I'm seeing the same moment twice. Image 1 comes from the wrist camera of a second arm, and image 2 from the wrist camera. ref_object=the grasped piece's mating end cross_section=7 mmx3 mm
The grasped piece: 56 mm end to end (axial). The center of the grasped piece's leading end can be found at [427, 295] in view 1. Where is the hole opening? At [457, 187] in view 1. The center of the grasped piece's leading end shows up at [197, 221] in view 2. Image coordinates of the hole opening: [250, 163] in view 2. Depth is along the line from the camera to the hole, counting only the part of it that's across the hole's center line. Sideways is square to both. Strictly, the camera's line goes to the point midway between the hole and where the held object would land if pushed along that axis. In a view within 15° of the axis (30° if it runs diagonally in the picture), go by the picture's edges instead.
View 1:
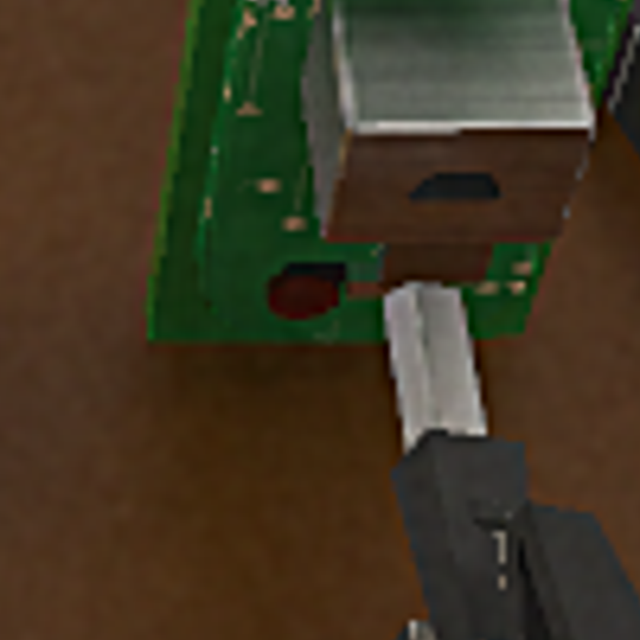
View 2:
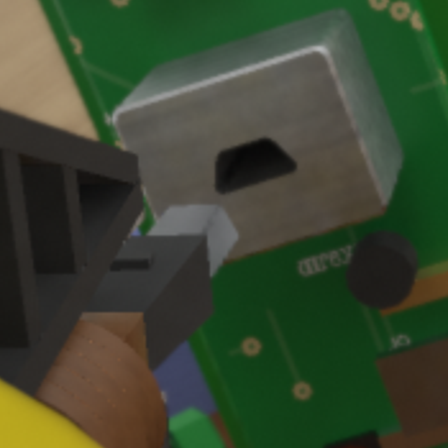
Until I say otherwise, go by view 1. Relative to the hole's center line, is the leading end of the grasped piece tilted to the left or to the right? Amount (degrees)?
left, 1°

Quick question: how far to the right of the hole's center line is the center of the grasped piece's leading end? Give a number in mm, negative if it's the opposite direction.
-4

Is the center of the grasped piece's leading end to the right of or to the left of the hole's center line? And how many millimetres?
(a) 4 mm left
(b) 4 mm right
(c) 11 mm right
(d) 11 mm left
a

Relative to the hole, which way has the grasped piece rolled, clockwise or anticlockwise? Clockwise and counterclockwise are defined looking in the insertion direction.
clockwise

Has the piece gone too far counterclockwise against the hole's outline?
No

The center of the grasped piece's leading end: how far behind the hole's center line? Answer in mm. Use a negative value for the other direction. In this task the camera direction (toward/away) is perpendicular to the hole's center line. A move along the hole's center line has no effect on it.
0

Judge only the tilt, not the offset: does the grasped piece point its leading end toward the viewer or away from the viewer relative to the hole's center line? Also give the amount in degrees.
away, 2°

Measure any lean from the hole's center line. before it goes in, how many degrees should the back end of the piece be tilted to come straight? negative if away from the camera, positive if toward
-2°

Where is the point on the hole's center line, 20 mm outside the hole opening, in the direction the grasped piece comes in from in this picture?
[496, 400]

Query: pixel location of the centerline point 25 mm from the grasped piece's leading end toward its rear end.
[478, 574]

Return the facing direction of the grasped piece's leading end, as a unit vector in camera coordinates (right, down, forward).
[-0.07, -0.72, 0.69]

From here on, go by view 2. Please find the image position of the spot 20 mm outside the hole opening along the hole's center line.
[208, 234]

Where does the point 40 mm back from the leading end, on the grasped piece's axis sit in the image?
[71, 389]

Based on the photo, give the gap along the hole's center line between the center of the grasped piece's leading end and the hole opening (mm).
10 mm

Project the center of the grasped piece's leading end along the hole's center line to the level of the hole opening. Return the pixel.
[217, 188]

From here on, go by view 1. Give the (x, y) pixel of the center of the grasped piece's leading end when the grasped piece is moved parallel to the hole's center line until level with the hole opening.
[411, 197]
